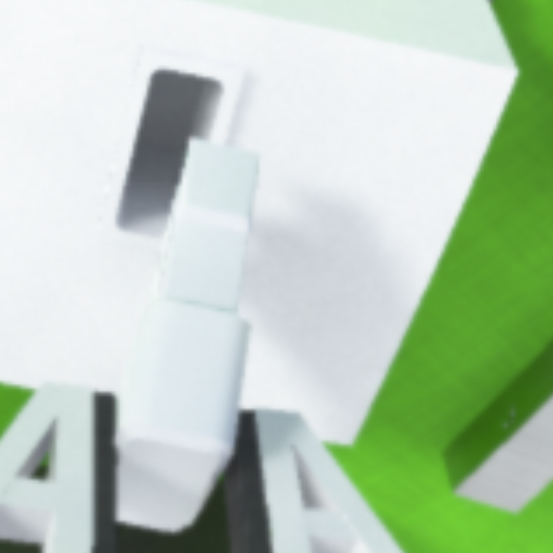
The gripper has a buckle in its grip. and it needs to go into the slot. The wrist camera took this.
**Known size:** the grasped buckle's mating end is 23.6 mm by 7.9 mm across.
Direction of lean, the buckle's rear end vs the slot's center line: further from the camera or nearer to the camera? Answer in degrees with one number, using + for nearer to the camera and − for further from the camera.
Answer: -20
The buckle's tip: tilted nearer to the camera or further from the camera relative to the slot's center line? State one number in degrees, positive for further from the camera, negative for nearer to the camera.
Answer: -20
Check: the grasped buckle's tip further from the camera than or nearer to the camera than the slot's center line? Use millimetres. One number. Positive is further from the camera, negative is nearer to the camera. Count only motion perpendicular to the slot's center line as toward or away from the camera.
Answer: +0.8
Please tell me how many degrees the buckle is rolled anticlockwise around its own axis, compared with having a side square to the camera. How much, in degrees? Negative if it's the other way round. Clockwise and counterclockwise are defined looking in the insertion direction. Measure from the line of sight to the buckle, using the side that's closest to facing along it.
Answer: -5
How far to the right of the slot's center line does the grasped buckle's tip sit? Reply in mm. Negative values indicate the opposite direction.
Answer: +5.2
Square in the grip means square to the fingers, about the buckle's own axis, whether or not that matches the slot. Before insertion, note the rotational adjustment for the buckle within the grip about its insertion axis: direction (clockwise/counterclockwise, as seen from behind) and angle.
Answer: Clockwise, 4°
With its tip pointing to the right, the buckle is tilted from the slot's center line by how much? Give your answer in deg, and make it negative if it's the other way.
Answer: +6
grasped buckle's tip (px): x=209, y=197
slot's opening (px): x=167, y=158
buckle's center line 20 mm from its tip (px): x=182, y=348
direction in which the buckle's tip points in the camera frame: [0.19, -0.74, 0.65]
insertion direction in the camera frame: [0.09, -0.48, 0.87]
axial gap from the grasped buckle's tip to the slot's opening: 6.6 mm
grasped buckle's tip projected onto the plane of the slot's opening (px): x=210, y=165
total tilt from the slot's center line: 21°
